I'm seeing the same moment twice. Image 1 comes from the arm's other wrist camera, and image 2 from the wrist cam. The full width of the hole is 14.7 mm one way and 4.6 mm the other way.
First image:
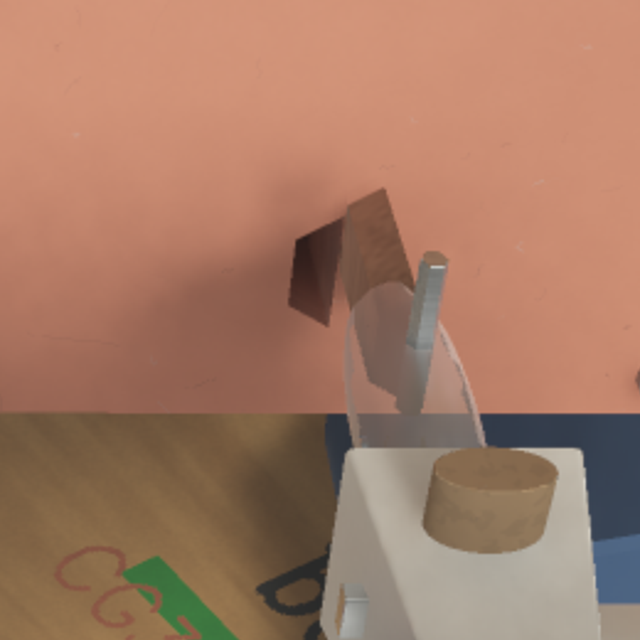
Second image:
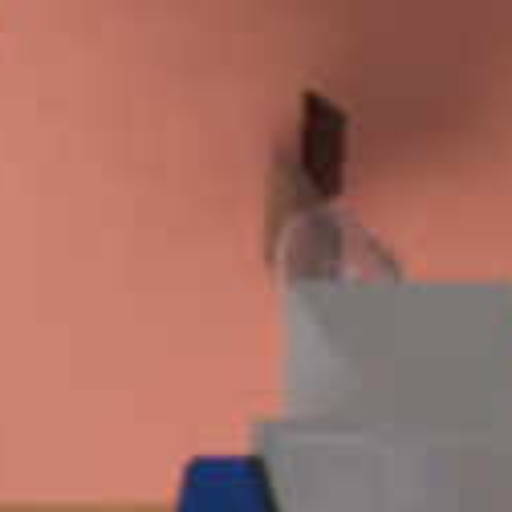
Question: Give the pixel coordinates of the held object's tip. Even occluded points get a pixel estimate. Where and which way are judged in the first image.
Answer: (359, 235)
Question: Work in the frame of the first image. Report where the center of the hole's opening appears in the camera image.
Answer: (314, 273)
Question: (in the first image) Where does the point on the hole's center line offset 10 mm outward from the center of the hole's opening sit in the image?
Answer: (329, 337)
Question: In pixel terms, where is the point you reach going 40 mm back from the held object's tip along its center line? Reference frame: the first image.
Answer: (443, 532)
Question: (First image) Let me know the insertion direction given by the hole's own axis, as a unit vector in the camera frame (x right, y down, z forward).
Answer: [0.00, -0.55, 0.83]
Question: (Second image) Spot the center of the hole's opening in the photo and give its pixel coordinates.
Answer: (322, 153)
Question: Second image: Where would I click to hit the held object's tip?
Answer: (280, 200)
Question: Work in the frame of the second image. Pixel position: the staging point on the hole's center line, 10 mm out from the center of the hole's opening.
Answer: (348, 191)
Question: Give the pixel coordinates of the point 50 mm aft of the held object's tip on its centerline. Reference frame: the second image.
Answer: (428, 456)
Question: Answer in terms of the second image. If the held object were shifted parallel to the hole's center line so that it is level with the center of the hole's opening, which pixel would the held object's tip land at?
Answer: (280, 199)
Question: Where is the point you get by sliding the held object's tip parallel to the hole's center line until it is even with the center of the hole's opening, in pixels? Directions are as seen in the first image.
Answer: (359, 233)
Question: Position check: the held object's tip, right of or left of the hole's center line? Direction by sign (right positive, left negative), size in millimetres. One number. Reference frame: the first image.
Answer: 5.4
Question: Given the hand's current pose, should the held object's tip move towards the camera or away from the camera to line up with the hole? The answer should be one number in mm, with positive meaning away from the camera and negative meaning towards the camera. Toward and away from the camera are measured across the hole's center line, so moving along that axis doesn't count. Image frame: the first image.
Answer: 3.6
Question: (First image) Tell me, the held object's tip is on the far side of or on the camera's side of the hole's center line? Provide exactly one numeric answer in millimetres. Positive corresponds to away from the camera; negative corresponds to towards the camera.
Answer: -3.6
